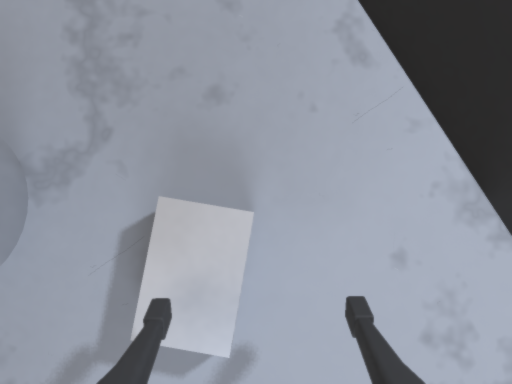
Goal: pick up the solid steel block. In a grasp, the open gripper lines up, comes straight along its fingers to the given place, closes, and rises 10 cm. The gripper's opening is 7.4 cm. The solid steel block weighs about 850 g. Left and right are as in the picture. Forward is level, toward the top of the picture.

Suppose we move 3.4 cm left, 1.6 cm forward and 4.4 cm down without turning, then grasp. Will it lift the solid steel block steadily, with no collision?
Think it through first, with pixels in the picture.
Open fingertips: (127, 262) and (264, 261)
Their height above the table: 1.2 cm
Way in: clear.
The fingers overlap it by 2.3 cm from their tips.
Width at the pads: 5.1 cm
Once gripped, the pads press on it about 10° from head-on.
Weight: about 850 g
Center of mass: (198, 272)
The pads can hold that.
Answer: Yes.
